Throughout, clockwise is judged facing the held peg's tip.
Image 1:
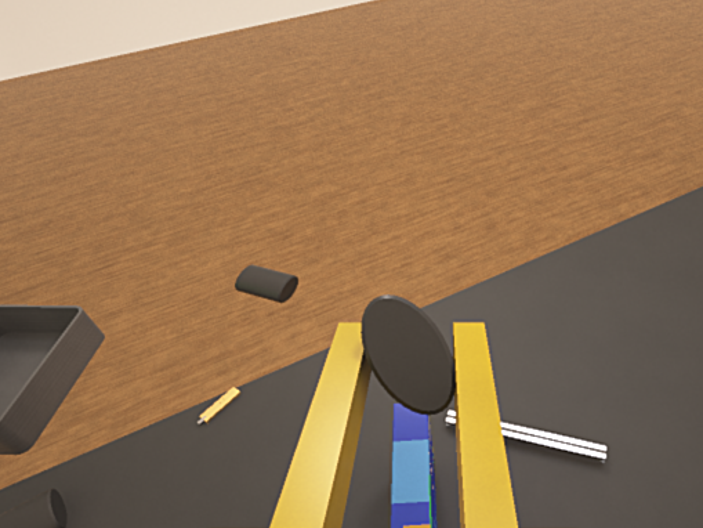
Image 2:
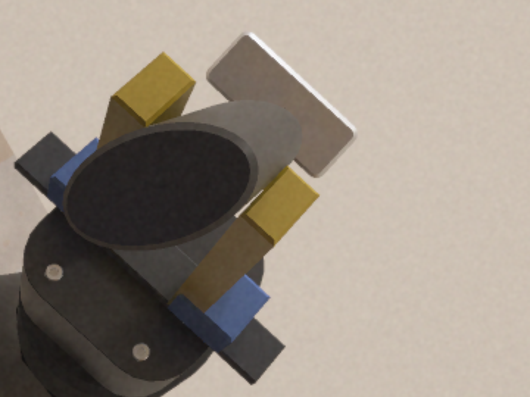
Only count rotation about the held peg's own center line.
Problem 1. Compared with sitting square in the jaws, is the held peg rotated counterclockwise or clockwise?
clockwise
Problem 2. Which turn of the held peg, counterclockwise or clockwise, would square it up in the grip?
counterclockwise
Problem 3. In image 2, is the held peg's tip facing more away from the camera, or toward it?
toward
